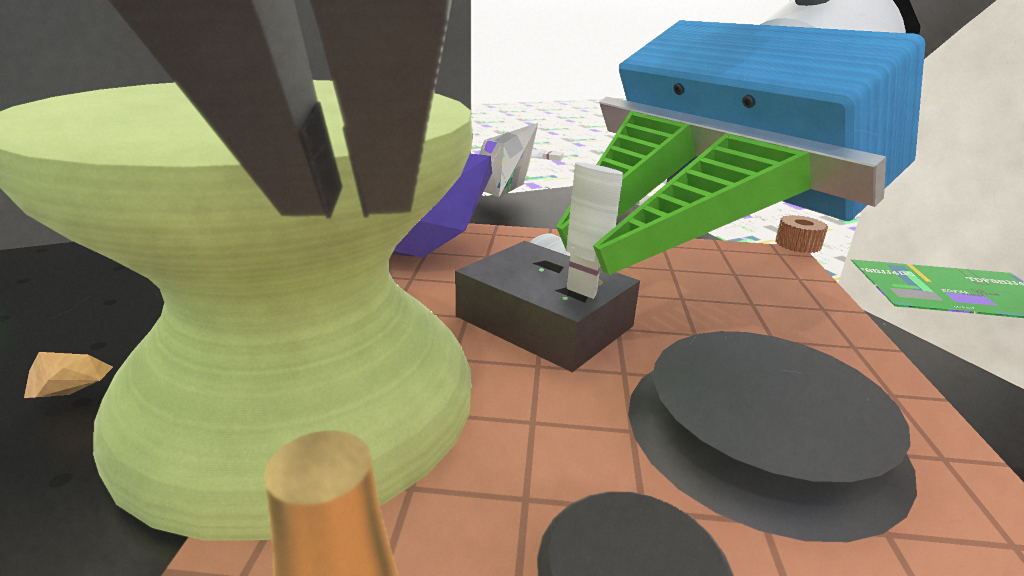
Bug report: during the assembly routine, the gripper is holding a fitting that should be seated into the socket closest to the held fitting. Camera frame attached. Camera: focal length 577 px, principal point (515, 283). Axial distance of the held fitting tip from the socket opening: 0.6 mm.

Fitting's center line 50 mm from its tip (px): (598, 168)
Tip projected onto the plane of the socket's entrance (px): (583, 293)
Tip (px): (583, 291)
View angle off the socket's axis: 63°
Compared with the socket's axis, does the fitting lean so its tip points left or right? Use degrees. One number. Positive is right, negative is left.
-1
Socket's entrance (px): (574, 293)
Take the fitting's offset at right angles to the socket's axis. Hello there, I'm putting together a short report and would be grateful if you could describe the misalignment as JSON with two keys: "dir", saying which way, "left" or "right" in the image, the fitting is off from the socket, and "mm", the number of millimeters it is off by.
{"dir": "right", "mm": 4}
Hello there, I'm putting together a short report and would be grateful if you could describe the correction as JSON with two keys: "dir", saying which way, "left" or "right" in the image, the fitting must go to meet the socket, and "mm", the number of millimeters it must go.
{"dir": "left", "mm": 4}
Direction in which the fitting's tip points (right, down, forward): [-0.05, 0.89, 0.45]
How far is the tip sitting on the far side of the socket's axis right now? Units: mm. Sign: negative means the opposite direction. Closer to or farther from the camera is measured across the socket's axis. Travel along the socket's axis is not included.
+1
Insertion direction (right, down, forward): [-0.04, 0.89, 0.45]
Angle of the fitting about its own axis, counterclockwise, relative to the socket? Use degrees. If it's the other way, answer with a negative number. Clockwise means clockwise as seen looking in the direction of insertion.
+2
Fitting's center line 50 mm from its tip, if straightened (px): (596, 168)
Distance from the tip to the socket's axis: 4 mm
